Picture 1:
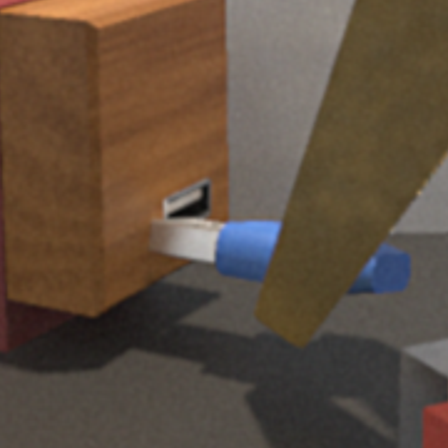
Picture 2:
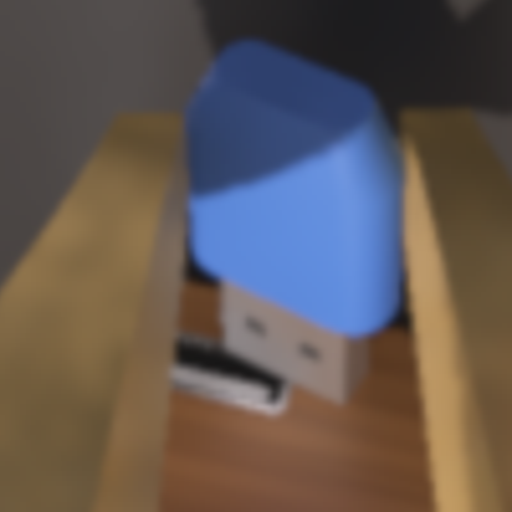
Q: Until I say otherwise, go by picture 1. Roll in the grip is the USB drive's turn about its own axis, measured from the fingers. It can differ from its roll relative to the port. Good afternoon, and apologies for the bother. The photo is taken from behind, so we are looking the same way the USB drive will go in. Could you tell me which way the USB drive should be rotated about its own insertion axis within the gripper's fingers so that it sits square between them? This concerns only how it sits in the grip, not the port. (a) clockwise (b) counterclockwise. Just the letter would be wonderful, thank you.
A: b

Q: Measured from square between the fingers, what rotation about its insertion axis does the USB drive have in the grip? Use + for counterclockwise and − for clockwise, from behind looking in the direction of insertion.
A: -32°

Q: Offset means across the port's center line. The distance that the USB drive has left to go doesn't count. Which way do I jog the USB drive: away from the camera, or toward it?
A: away

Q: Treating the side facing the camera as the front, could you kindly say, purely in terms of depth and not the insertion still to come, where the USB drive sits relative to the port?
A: In front of it

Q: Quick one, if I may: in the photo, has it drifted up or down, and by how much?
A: Down, 4.3 mm

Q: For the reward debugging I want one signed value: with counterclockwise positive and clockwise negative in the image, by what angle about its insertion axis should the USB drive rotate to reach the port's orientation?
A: 15°

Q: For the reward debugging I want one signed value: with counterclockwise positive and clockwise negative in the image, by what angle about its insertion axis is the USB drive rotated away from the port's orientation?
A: -15°
